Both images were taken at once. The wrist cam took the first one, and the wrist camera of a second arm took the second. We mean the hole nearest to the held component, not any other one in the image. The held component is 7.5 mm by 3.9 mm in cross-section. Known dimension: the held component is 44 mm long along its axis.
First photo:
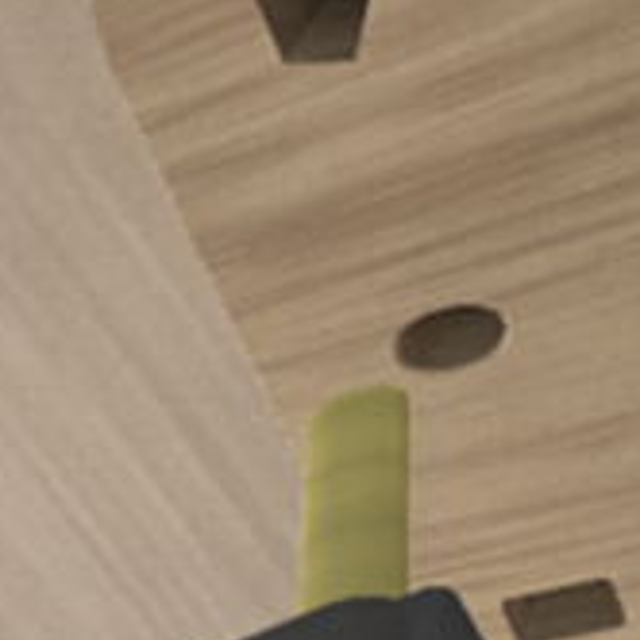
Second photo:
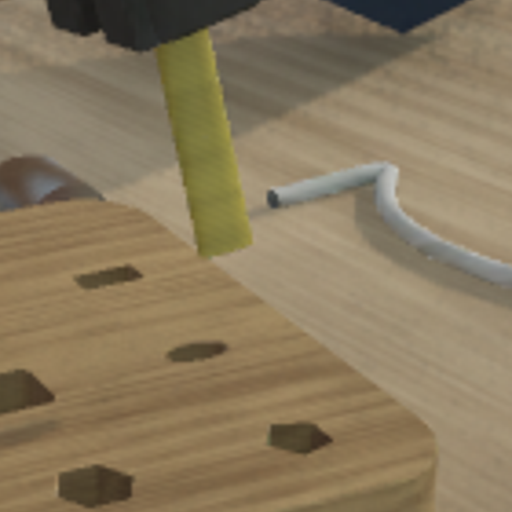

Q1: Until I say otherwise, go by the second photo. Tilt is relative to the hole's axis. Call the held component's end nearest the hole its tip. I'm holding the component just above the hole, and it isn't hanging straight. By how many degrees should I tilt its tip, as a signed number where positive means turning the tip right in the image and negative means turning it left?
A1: -12°
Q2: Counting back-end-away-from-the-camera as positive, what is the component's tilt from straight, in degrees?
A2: 12 degrees
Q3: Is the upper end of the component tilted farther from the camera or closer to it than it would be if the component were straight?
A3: farther
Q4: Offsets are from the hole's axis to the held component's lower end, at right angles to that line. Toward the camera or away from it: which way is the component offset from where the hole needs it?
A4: Toward
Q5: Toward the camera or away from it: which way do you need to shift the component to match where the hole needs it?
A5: Away
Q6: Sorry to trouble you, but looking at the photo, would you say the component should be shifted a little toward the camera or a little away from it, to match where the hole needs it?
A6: away
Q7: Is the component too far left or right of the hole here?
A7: right
